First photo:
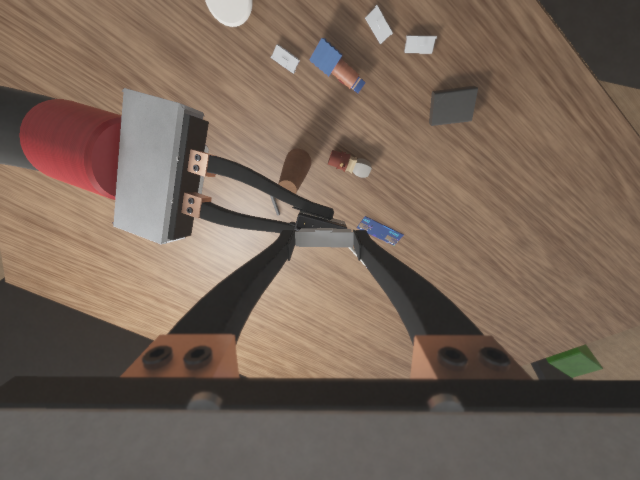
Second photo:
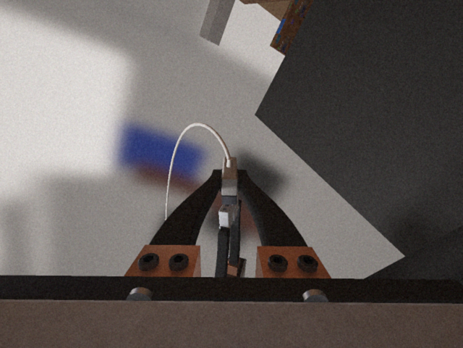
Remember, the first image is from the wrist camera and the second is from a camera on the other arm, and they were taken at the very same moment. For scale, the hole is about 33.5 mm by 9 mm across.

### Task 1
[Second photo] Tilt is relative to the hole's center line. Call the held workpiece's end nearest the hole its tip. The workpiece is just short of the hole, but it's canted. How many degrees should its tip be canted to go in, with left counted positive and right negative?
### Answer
-3.4°

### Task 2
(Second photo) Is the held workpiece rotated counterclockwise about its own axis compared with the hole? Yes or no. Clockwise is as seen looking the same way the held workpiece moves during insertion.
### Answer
yes

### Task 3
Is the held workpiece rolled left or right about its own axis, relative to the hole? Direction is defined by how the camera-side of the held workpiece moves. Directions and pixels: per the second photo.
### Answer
left

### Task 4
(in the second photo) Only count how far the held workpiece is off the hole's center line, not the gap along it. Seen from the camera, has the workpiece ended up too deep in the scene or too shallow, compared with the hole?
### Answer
Too deep

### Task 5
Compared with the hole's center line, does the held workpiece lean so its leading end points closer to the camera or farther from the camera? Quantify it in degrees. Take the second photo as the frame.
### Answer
farther, 5.5°

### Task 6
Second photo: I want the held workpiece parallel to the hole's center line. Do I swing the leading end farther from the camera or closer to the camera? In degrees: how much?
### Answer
closer, 5.5°
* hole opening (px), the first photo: [320, 228]
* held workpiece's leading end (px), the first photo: [325, 235]
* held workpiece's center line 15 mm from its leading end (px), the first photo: [324, 239]
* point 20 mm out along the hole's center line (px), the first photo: [320, 235]
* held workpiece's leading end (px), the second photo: [229, 201]
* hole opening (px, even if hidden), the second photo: [229, 191]
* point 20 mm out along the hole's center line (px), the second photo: [229, 209]
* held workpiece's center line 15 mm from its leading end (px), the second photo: [229, 215]
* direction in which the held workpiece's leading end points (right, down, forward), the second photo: [-0.04, -0.91, -0.41]
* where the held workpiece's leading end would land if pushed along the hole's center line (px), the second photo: [229, 189]
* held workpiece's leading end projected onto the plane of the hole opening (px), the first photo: [325, 230]
